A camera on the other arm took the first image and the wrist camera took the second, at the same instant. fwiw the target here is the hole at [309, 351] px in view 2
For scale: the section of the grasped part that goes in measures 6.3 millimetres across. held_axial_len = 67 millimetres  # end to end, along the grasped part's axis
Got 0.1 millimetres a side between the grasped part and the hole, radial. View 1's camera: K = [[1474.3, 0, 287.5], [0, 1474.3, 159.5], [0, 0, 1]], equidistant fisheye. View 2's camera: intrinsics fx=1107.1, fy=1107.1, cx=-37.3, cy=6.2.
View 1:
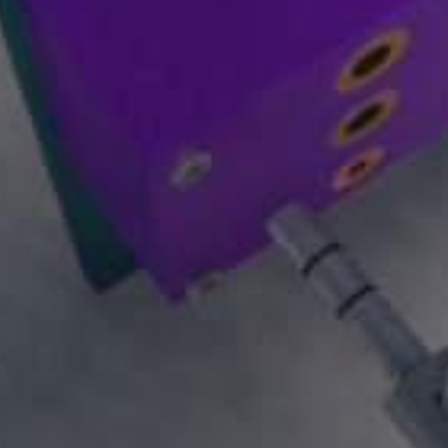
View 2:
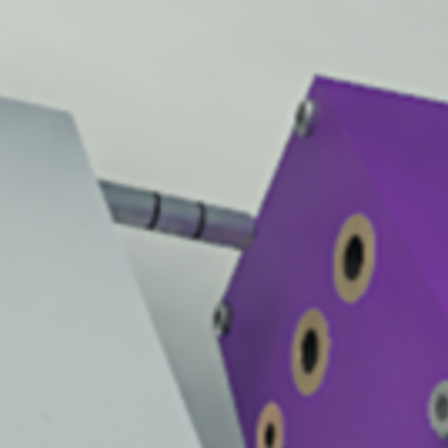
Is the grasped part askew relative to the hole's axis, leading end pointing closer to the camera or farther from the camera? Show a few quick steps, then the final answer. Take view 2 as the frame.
Leading end at (250, 233)
20 mm back along its center line: (132, 206)
If it were straight, that would be at (130, 209)
The difference has a component of 1.6 px closer to the camera
At about 1.64 px/mm, that's 1.6 / 1.64 = 1.0 mm
Its tail end leans asin(1.0 / 20) = 3° that way, so its leading end points farther from the camera
Final answer: Farther
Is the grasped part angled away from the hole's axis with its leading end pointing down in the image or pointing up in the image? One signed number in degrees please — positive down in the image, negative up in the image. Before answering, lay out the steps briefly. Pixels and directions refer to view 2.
Leading end at (250, 233)
20 mm back along its center line: (132, 206)
If it were straight, that would be at (130, 209)
The difference has a component of 2.6 px up in the image
At about 6.38 px/mm, that's 2.6 / 6.38 = 0.4 mm
Its tail end leans asin(0.4 / 20) = 1° that way, so its leading end points down in the image
Final answer: 1
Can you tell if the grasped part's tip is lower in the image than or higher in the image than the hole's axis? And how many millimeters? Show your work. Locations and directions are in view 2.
Leading end at (250, 233), hole at (309, 351)
Gap along the axis ≈ 6.6 mm
Pushed straight in, it lands at (290, 240)
Its miss has a component of 104.5 px up in the image
Scale that way ≈ 6.64 px/mm
Offset = 104.5 / 6.64 = 15.7 mm
Final answer: Higher, 15.7 mm
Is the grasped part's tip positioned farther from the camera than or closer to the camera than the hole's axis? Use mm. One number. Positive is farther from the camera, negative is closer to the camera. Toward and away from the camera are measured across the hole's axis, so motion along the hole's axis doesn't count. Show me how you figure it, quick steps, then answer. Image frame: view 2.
View 2: leading end at (250, 233), hole at (309, 351)
View 1: leading end at (281, 210), hole at (363, 118)
Let g be the gap along the axis, d the offset away from view 2's camera, and s the offset downward in view 2
s ≈ -15.7 mm
In view 2 it looks 10.8 mm out along the axis: 0.91 g + 0.41 d + 0.02 s = 10.8
In view 1 it looks -16.6 mm across the axis (right is positive): -0.95 d + 0.31 s = -16.6
Solving: g = 6.6 mm, d = 12.4 mm
Final answer: 12.4
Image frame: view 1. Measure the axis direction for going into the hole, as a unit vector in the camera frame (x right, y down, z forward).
[-0.58, -0.75, 0.33]
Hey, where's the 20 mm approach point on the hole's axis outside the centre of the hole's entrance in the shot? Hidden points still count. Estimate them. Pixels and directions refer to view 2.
(179, 326)
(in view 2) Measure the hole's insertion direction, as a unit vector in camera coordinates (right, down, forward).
[0.98, 0.21, 0.07]
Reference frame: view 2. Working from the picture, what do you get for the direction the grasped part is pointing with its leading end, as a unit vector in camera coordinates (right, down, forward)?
[0.97, 0.23, 0.12]
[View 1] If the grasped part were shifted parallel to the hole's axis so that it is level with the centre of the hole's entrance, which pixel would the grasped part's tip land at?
(253, 173)
